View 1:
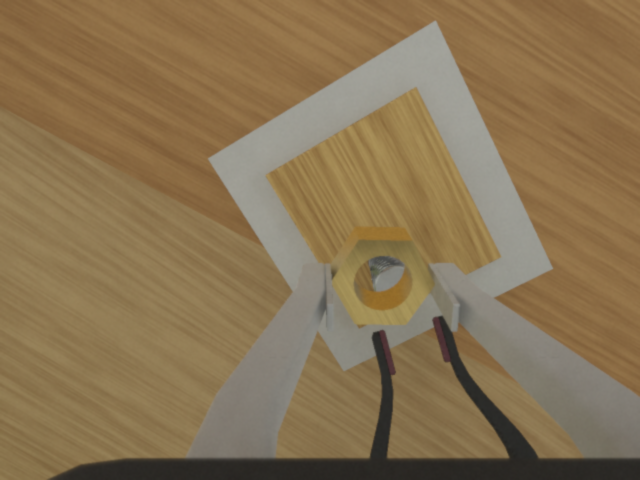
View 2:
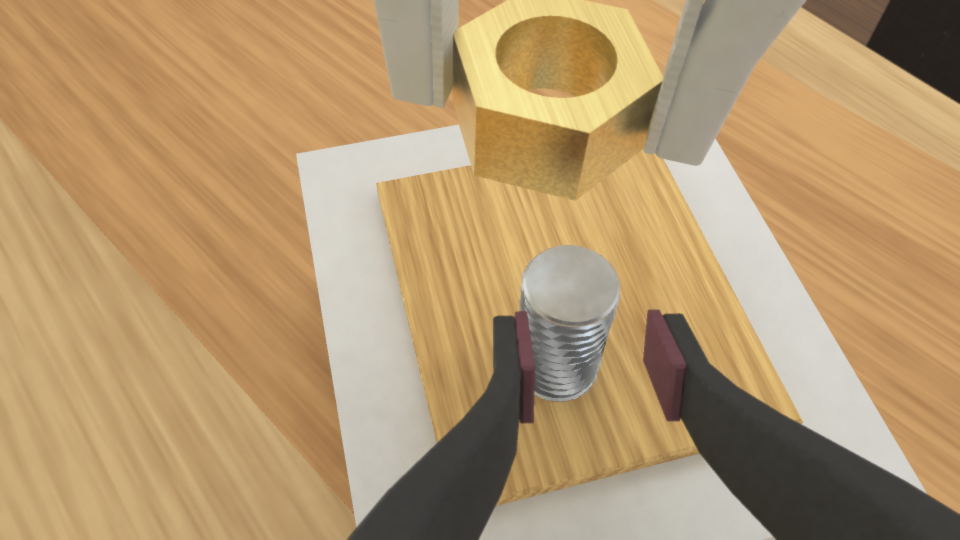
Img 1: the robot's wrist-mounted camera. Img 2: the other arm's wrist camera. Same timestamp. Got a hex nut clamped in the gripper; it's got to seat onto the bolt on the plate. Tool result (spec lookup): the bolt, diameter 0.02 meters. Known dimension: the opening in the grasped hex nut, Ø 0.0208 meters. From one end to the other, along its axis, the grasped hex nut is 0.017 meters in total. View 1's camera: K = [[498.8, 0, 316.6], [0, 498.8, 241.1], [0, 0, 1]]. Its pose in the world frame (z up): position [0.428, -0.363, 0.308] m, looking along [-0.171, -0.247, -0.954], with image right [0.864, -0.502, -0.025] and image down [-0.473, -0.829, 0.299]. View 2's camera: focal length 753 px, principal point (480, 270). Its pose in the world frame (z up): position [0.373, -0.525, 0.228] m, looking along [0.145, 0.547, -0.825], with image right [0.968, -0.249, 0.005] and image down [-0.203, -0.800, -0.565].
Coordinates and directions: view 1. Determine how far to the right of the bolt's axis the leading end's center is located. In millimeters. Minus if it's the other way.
-5
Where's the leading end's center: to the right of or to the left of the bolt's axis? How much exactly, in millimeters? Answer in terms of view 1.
Left, 5 mm
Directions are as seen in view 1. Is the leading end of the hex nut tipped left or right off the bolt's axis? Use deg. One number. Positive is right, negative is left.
-1
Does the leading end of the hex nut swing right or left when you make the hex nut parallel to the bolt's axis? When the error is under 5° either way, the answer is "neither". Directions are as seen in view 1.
neither
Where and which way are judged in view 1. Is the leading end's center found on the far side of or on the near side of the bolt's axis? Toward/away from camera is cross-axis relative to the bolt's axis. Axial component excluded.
Near side
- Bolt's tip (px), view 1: (396, 287)
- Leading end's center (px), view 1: (377, 266)
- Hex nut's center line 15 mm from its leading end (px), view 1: (382, 281)
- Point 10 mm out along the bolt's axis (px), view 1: (399, 296)
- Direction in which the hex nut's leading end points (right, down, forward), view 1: [0.00, -0.30, 0.95]
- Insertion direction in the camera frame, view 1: [0.02, -0.30, 0.95]
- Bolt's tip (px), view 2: (571, 282)
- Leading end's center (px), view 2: (546, 126)
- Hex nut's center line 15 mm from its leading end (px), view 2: (555, 64)
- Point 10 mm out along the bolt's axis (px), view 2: (577, 252)
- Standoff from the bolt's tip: 22 mm
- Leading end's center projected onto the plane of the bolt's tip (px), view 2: (538, 203)
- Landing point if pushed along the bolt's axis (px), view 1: (372, 248)
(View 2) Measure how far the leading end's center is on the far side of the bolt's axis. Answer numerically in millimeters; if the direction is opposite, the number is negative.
19
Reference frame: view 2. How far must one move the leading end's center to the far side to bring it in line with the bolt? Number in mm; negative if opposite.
-19
